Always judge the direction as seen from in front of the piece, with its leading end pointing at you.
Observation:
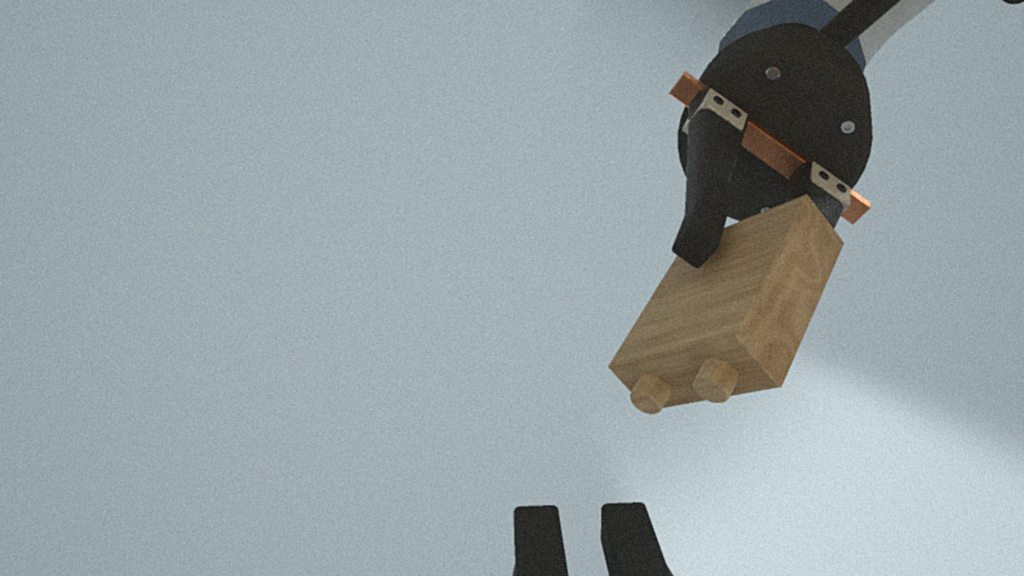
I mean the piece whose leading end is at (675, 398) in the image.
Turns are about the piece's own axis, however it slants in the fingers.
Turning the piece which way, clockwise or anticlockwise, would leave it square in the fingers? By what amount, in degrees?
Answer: 17° anticlockwise
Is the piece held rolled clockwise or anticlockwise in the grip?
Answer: Clockwise
